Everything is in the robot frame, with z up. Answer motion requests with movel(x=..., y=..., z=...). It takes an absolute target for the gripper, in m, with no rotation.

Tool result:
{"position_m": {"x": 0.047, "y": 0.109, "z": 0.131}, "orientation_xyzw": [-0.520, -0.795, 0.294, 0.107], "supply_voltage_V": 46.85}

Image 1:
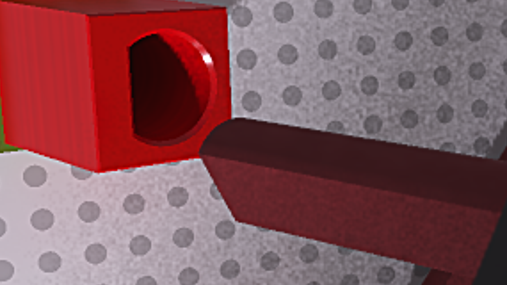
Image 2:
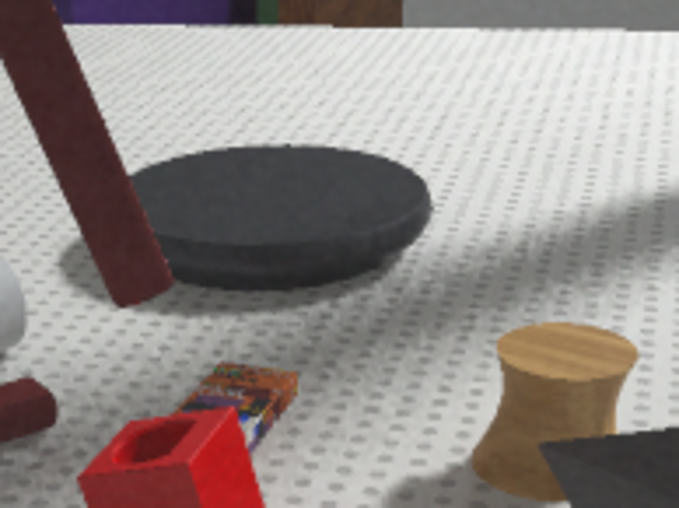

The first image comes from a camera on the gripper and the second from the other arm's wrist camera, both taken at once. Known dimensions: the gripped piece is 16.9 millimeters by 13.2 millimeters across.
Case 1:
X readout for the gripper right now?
0.047 m

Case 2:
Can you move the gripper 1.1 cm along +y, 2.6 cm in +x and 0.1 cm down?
movel(x=0.073, y=0.120, z=0.130)
